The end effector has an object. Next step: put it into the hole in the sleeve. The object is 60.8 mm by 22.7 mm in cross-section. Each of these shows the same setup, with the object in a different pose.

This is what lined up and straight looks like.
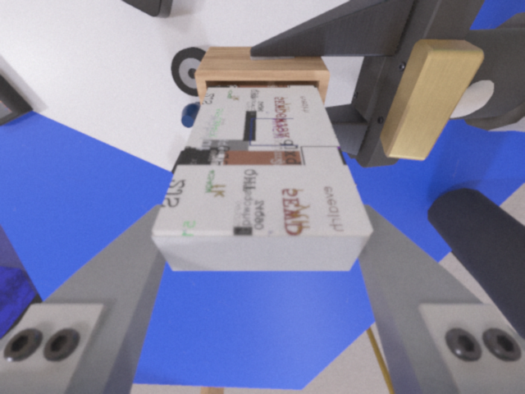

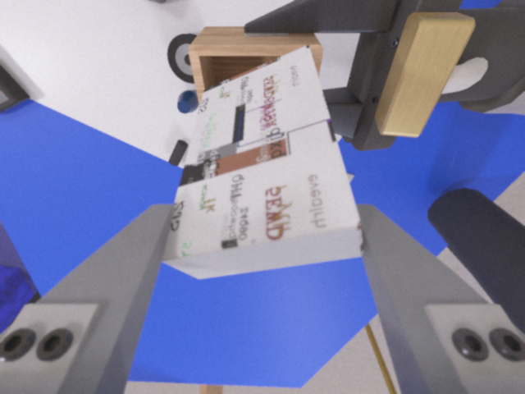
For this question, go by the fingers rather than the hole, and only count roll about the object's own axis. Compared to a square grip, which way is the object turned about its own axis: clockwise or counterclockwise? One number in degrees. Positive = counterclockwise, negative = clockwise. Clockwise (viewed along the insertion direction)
22
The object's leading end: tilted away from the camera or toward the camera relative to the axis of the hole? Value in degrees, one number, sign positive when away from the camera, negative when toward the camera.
-8
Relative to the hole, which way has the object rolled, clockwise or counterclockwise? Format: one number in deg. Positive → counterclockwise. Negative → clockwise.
22
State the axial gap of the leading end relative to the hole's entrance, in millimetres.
11 mm

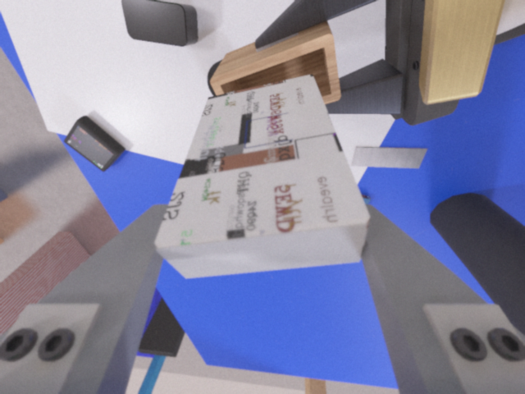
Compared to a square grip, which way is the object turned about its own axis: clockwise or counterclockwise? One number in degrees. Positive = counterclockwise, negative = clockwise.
12
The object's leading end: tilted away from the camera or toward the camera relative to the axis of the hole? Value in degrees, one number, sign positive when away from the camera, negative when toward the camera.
2
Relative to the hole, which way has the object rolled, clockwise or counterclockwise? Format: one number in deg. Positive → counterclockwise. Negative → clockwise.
-8
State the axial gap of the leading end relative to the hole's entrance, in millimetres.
12 mm

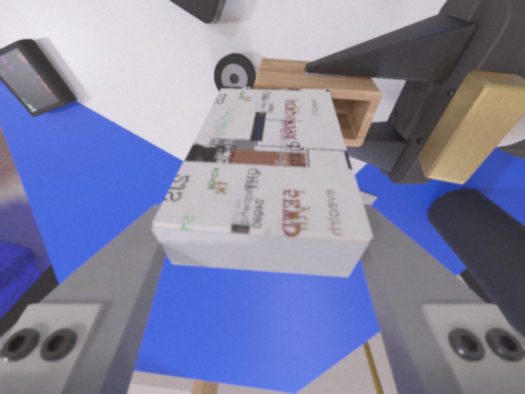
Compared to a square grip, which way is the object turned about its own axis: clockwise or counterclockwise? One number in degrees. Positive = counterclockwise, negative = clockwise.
0
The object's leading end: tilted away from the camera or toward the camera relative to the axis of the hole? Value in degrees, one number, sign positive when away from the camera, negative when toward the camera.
1
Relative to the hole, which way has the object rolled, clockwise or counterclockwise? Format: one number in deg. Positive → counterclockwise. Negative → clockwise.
3
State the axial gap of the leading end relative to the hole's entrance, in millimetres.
3 mm

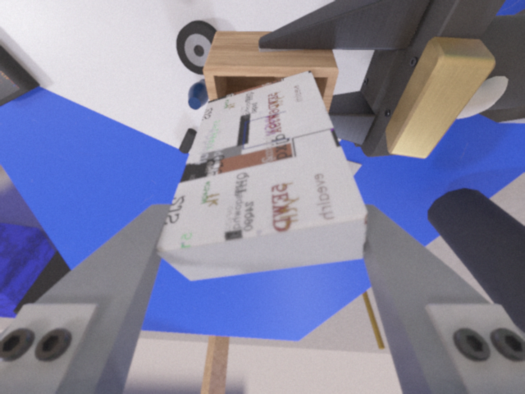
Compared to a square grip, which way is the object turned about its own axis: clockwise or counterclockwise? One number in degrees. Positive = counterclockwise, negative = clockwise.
16
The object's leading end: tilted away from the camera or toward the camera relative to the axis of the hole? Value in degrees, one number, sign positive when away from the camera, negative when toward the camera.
9
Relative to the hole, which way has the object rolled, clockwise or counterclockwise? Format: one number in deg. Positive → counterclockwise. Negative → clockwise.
16
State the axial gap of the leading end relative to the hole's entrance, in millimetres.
4 mm

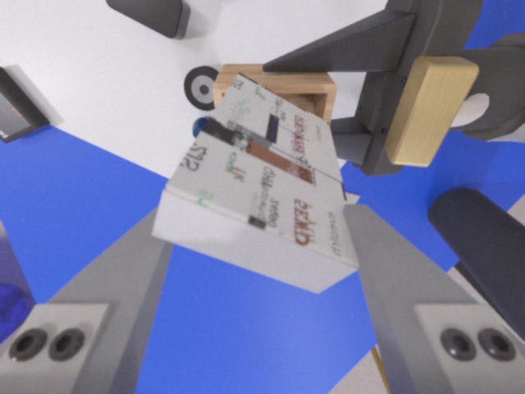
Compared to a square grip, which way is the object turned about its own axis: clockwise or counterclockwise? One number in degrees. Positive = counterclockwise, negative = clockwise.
-26
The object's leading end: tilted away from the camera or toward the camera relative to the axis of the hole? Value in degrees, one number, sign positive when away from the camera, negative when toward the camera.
1
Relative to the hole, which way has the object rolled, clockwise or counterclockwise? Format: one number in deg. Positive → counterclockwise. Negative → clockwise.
-26
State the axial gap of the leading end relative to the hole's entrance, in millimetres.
5 mm

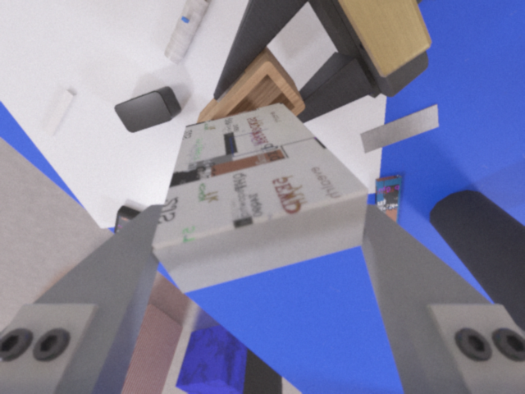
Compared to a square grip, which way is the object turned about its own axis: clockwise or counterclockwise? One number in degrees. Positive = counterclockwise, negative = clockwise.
11
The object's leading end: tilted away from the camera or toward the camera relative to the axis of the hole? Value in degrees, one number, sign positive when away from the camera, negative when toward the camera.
9
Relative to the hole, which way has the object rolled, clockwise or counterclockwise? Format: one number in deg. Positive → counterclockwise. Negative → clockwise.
-33
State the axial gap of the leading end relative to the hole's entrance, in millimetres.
7 mm

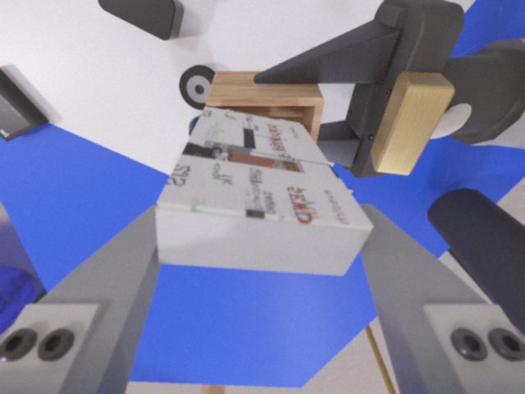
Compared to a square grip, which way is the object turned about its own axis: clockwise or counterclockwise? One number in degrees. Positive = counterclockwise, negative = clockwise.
-12
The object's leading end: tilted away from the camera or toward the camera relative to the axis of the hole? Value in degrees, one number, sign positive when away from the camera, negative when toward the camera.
12
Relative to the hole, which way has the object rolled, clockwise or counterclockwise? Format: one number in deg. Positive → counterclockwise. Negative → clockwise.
-12
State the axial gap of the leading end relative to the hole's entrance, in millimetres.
9 mm
